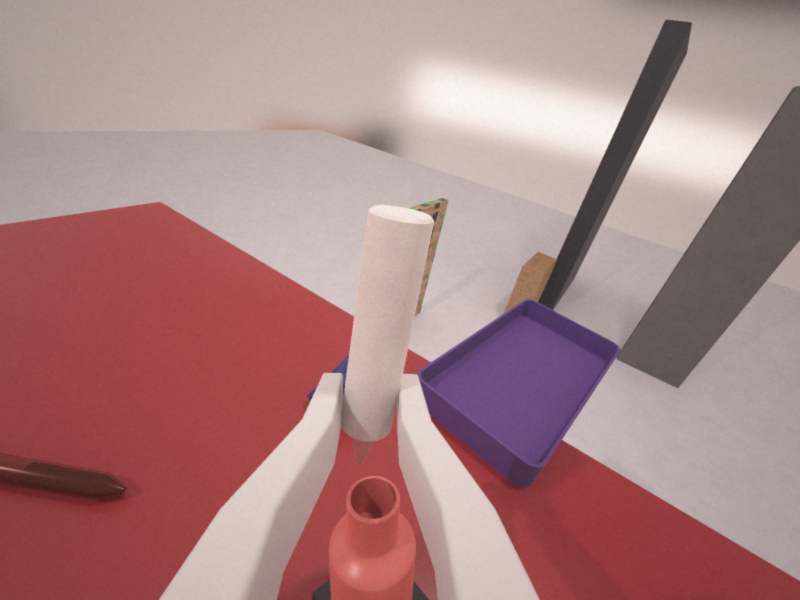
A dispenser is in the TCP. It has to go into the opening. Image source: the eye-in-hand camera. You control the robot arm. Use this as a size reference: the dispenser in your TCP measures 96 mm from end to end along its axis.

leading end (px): (359, 463)
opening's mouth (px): (373, 497)
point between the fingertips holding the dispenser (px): (370, 394)
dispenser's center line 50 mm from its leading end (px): (378, 351)
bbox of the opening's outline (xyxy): [350, 478, 396, 519]
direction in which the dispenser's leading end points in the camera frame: [-0.17, 0.91, 0.38]
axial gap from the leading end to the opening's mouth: 16.3 mm
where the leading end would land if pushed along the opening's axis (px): (359, 493)

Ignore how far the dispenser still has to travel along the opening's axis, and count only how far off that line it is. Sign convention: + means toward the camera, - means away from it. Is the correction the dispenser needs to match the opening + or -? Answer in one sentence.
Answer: The correction is +.

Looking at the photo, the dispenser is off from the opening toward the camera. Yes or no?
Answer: No

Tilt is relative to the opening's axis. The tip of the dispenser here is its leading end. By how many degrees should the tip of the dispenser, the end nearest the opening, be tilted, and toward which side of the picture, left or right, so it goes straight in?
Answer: 7.5° to the right
